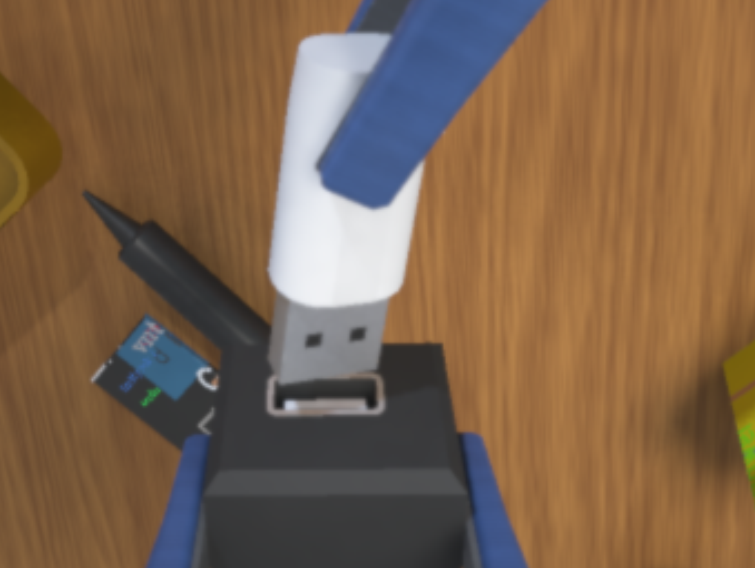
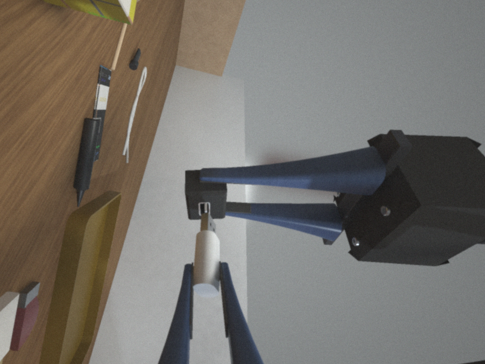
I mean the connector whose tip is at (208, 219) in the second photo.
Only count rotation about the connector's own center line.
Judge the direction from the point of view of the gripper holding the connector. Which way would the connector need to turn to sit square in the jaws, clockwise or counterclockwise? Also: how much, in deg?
Clockwise, 20°
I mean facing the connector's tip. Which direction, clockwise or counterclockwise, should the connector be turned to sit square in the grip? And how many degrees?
Counterclockwise, 20°
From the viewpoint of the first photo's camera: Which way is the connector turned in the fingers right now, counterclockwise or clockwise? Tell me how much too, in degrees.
Counterclockwise, 20°
